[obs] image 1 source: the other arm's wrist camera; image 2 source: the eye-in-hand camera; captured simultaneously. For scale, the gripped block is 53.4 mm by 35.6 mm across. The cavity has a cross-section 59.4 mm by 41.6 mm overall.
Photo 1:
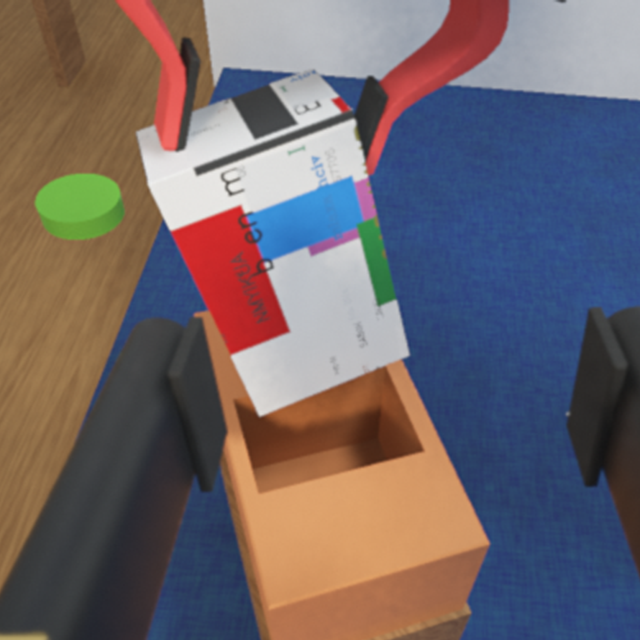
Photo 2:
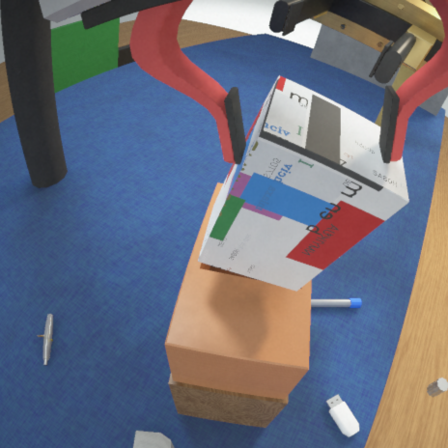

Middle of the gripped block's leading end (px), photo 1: (320, 354)
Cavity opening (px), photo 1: (327, 424)
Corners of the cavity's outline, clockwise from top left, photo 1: (232, 399), (385, 365), (425, 451), (258, 494)
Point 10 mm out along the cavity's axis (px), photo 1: (327, 407)
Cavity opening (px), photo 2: (255, 251)
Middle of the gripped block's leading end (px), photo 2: (254, 247)
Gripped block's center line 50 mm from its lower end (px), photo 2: (296, 191)
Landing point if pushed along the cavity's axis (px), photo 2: (248, 270)
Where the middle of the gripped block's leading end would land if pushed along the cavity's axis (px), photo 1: (320, 391)
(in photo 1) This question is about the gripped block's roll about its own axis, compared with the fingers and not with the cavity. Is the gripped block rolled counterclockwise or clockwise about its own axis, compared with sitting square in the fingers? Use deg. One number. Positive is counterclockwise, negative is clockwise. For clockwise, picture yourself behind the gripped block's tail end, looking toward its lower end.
-5
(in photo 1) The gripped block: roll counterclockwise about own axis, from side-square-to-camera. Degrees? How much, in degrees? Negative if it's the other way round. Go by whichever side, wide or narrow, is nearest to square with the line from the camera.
4
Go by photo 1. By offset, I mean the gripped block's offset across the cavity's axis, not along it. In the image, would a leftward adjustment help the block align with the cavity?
No
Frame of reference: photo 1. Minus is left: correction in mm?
2.3 mm
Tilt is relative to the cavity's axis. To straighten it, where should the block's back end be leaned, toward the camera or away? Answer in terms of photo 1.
It should be leaned toward the camera.
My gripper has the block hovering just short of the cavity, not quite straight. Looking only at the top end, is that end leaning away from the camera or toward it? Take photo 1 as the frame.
Away from the camera.
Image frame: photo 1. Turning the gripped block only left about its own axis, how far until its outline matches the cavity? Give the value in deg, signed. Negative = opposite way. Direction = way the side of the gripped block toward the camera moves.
1
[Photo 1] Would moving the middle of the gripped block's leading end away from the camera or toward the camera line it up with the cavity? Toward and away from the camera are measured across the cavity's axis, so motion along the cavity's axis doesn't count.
Toward
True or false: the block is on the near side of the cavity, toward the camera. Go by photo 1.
False
